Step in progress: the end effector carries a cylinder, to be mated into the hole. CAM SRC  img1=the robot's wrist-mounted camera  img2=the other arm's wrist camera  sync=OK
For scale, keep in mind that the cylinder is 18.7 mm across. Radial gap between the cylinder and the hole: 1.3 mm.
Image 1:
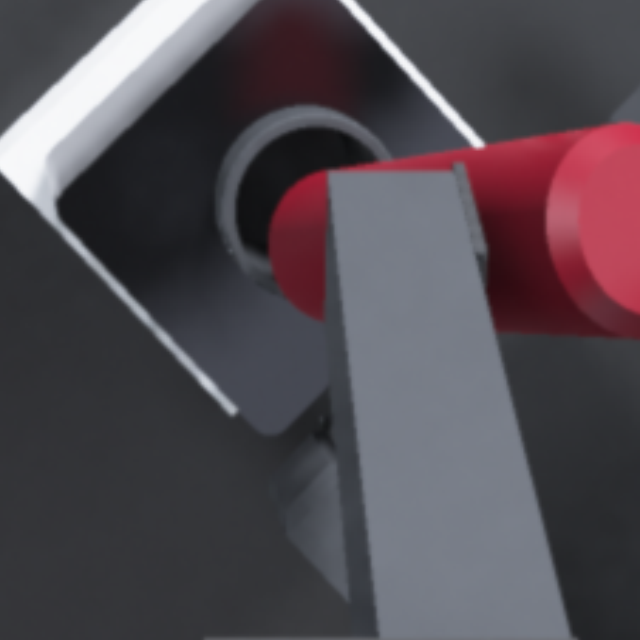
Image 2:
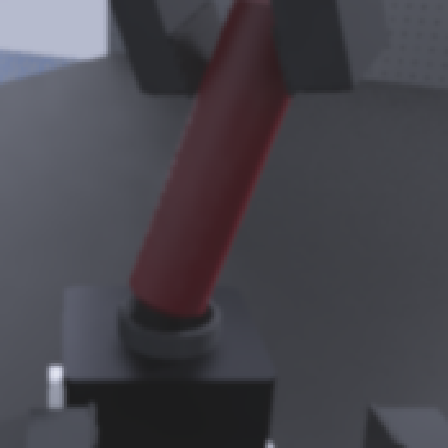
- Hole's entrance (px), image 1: (314, 208)
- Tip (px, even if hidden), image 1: (330, 246)
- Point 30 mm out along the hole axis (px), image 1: (372, 268)
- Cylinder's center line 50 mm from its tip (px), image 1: (528, 235)
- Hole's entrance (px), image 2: (168, 309)
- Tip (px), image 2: (163, 302)
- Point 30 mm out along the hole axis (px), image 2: (174, 192)
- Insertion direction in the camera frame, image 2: [0.00, 0.93, 0.36]
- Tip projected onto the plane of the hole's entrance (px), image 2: (162, 317)
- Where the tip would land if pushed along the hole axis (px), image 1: (323, 238)
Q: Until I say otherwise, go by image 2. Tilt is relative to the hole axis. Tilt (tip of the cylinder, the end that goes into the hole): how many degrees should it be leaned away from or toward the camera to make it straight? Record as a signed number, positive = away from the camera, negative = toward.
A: 6°
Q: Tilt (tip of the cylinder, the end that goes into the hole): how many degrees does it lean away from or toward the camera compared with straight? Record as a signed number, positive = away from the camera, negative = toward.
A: -6°
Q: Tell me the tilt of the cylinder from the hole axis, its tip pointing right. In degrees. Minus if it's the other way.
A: -17
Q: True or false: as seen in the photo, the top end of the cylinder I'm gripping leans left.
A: False
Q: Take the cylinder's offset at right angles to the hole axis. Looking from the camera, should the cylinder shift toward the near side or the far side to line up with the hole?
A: Far side
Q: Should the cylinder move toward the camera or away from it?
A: away
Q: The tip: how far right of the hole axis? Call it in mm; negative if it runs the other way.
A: -1.3
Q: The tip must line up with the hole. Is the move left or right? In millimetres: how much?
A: Right, 1.3 mm
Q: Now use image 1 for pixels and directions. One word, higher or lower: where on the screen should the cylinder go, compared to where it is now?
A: higher
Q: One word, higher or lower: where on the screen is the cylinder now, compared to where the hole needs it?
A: lower
